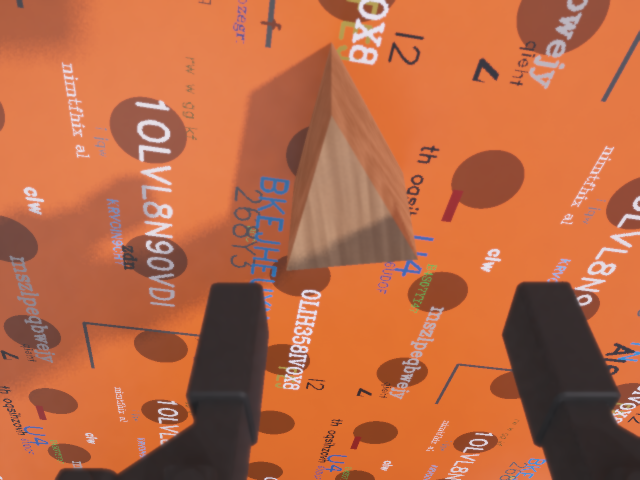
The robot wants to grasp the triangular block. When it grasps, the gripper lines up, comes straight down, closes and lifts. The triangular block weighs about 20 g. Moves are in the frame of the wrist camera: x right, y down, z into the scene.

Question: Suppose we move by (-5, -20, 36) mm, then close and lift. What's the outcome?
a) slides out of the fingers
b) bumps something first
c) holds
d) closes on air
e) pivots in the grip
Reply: c
